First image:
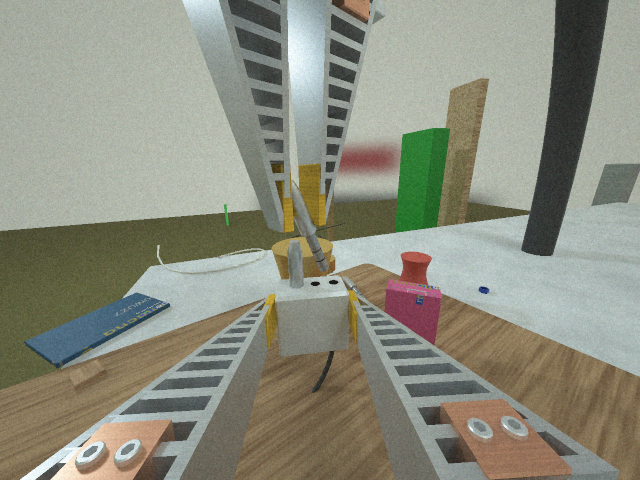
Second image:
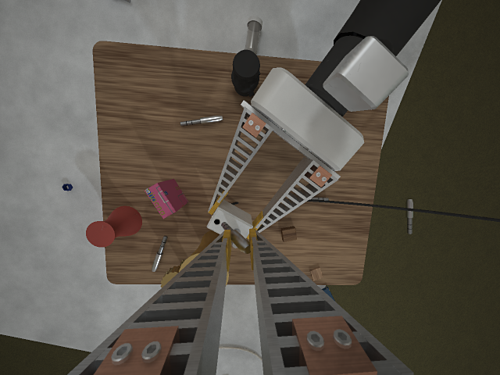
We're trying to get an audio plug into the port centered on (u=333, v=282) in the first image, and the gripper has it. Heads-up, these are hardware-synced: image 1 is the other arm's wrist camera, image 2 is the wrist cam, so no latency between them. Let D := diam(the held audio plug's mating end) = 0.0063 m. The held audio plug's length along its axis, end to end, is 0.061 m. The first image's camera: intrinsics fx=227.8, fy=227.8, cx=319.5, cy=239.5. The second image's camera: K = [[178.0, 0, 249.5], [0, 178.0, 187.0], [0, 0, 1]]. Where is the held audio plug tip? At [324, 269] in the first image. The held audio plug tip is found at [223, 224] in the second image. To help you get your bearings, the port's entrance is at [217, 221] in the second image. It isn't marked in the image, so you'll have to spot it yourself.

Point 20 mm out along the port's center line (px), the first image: [333, 255]
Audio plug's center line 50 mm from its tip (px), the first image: [295, 201]
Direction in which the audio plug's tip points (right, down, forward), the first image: [0.33, 0.81, 0.49]
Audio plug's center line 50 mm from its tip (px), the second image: [242, 243]
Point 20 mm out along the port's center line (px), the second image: [214, 228]
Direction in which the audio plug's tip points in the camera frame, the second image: [-0.44, -0.14, 0.89]
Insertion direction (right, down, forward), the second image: [-0.05, -0.16, 0.99]
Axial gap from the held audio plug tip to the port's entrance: 12.9 mm
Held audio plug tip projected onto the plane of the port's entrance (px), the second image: [224, 220]
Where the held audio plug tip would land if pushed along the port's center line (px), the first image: [325, 287]
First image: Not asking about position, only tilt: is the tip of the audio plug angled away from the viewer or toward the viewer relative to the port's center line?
Away
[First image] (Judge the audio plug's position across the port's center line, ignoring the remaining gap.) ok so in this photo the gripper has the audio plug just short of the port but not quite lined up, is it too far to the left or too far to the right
too far to the left
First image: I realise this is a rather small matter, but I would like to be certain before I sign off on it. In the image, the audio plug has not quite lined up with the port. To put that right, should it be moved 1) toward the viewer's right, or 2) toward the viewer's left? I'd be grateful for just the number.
1
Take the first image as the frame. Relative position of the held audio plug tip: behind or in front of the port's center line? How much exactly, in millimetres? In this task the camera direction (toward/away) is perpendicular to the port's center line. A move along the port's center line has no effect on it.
In front, 7.0 mm
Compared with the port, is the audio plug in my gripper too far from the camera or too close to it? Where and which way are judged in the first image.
It's too close to the camera.
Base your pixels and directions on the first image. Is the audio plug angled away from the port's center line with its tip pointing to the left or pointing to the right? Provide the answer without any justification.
Right
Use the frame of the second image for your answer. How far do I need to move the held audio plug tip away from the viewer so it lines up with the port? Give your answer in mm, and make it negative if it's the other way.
4.4
